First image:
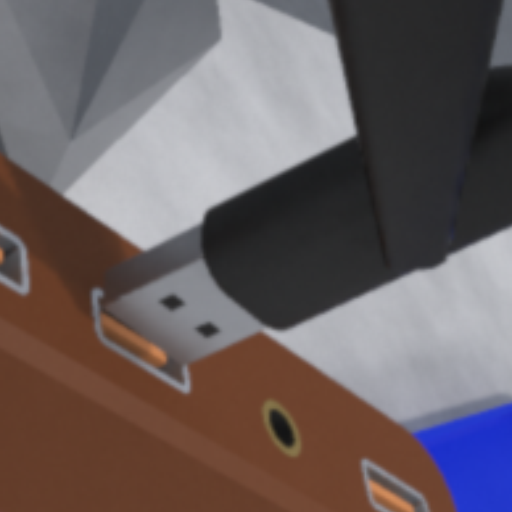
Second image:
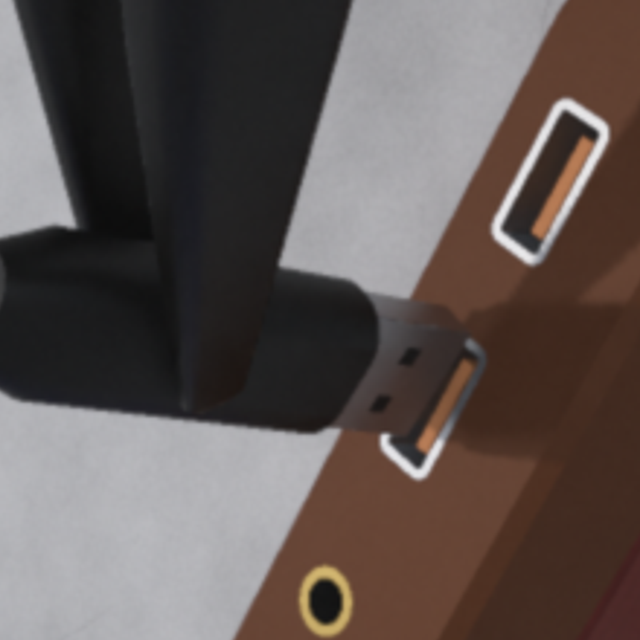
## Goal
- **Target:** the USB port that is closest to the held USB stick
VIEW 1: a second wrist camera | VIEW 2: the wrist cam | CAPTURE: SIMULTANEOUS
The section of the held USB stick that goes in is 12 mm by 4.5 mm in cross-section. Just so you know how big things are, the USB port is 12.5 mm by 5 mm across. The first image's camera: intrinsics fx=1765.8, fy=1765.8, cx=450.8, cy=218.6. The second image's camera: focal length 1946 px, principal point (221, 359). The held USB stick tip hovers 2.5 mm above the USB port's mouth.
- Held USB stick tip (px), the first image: (143, 320)
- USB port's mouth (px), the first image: (141, 341)
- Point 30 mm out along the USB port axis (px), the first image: (395, 193)
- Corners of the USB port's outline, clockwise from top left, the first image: (96, 294), (179, 346), (185, 387), (101, 336)
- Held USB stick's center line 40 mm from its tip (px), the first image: (502, 147)
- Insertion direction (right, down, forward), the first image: [-0.83, 0.47, 0.30]
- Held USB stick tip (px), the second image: (426, 371)
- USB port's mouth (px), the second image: (432, 401)
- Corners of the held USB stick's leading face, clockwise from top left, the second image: (446, 304), (473, 334), (407, 438), (381, 408)
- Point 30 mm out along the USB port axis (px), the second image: (198, 387)
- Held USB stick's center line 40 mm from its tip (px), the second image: (67, 317)
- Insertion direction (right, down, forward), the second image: [0.71, 0.05, 0.70]
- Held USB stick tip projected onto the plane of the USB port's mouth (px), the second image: (444, 373)
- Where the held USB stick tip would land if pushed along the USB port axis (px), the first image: (122, 332)
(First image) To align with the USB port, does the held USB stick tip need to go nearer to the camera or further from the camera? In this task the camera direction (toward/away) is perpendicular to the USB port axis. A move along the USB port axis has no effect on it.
Further
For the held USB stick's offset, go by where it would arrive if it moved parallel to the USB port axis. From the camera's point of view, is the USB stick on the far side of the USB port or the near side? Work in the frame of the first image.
The near side
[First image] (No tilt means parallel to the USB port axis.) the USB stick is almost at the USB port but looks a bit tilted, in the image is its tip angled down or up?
its tip is angled up.
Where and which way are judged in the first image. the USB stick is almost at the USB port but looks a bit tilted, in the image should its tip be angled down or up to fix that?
its tip should be angled down.
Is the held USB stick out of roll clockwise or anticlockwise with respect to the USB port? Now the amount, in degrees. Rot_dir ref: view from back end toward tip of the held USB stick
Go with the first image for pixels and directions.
Clockwise, 5°
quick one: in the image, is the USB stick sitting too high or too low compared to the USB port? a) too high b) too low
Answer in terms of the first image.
a
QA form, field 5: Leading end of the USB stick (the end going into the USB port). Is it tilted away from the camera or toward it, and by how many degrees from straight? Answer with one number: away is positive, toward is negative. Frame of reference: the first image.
4°
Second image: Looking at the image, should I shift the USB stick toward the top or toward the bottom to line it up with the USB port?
Shift it toward the bottom of the image.
